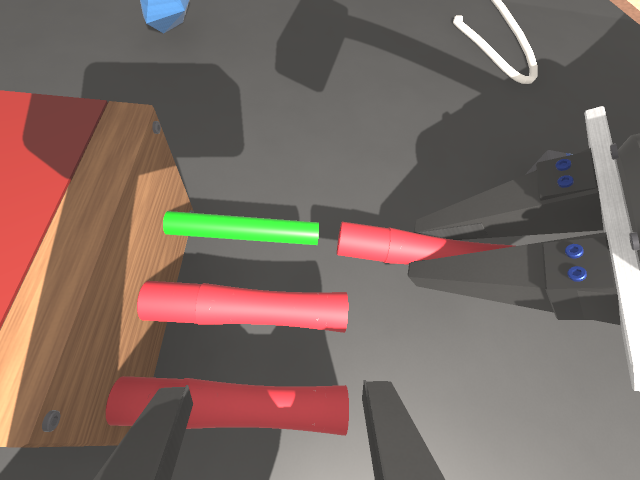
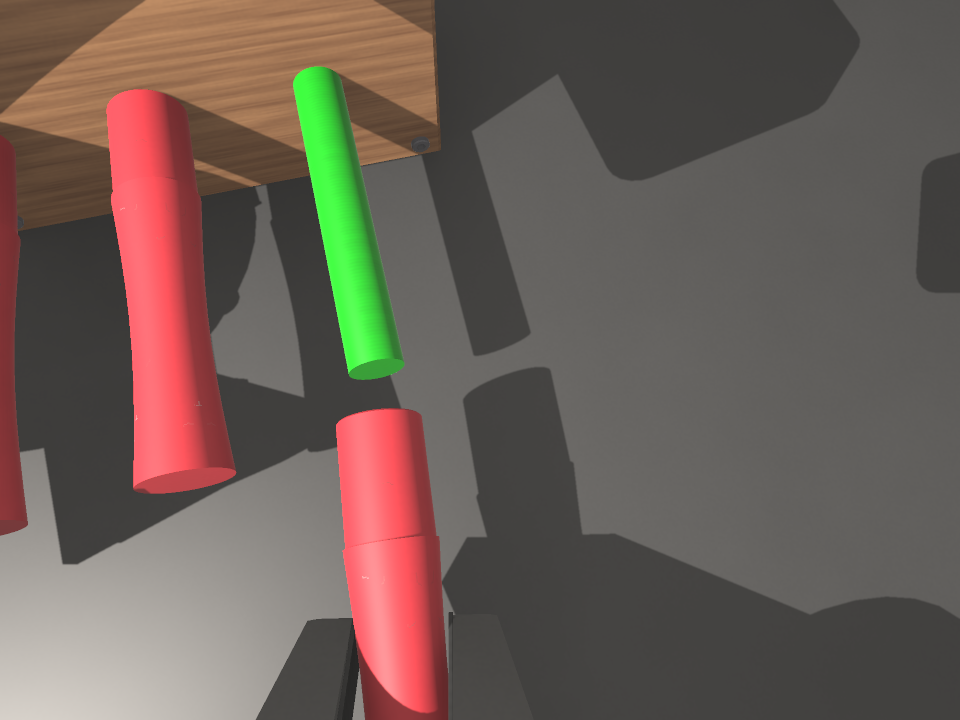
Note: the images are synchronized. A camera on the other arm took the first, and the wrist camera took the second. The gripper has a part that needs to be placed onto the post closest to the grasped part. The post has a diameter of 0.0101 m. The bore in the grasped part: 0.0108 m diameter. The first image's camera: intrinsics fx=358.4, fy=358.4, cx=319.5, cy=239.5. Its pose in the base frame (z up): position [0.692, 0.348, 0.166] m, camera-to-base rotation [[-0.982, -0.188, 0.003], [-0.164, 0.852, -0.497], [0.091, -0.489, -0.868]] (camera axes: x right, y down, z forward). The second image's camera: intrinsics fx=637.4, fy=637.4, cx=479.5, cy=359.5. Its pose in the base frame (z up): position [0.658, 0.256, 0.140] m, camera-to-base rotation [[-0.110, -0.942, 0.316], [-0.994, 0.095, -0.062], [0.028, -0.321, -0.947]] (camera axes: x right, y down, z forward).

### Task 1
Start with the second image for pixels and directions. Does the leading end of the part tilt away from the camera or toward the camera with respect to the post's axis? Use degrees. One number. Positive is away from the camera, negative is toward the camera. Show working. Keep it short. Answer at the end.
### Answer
If it were straight, the part would be seen about 75° from end-on
It's seen about 75° from end-on
Its back end leans 75 - 75 = 0°
=> 0
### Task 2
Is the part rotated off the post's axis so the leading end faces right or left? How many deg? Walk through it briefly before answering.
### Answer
Leading end at [379, 420]
30 mm back along its center line: [397, 601]
If it were straight, that would be at [415, 597]
The difference has a component of 18.3 px left
At about 6.36 px/mm, that's 18.3 / 6.36 = 2.9 mm
Its back end leans asin(2.9 / 30) = 6° that way, so its leading end points right
=> right, 6 degrees
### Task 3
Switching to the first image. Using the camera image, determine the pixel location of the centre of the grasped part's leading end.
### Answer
[338, 238]
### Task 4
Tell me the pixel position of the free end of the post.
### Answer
[318, 233]
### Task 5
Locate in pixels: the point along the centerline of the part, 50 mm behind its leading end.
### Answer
[451, 254]
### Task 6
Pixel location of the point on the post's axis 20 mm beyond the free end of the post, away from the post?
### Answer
[362, 237]
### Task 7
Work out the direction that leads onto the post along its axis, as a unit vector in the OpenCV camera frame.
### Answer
[-1.00, -0.07, -0.06]
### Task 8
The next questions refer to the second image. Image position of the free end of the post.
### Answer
[377, 369]
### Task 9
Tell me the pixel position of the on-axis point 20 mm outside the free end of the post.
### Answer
[399, 478]
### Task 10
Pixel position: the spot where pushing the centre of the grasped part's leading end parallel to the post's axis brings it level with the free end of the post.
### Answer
[369, 371]
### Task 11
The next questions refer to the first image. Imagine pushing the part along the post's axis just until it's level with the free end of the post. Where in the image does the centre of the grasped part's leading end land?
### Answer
[317, 236]
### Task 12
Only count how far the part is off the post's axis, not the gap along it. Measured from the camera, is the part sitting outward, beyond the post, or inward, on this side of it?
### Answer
Inward
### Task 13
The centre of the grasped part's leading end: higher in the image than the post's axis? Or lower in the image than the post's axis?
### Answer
lower
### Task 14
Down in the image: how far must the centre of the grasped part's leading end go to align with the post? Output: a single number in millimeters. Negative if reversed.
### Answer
-1.3
